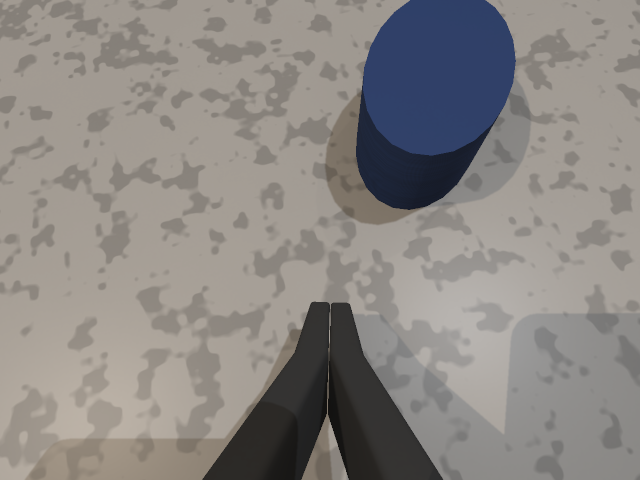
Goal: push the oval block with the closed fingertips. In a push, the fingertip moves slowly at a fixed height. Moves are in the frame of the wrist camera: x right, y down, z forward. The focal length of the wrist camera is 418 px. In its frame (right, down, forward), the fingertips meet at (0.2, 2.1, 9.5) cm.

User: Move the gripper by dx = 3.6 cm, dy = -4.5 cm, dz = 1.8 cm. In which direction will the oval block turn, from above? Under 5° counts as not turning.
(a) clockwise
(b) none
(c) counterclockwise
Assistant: c

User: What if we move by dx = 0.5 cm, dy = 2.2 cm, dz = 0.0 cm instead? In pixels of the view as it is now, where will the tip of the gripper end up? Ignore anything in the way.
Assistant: (350, 431)

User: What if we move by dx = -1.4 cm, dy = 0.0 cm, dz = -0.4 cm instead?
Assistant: (267, 336)

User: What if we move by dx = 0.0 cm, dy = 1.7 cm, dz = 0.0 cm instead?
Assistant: (329, 409)
